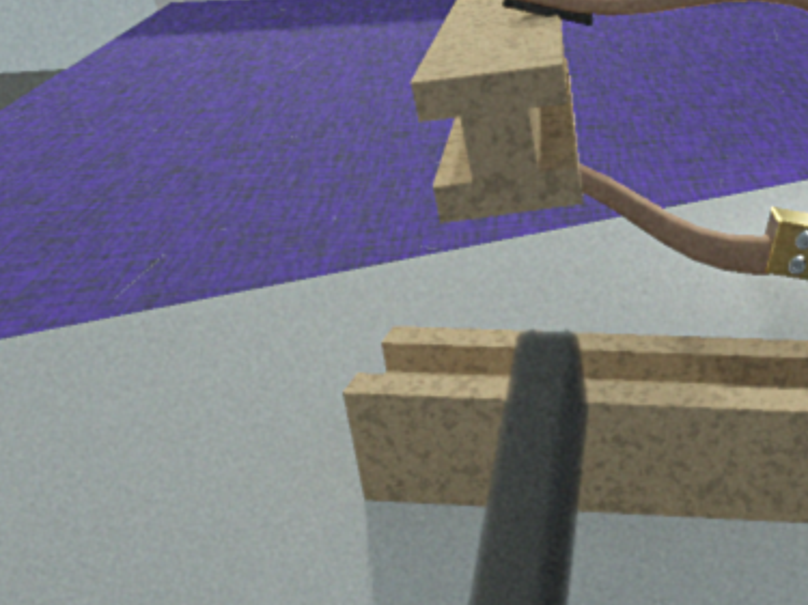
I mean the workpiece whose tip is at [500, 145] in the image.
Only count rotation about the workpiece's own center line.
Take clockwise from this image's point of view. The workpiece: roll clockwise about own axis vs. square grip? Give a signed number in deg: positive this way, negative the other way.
-19
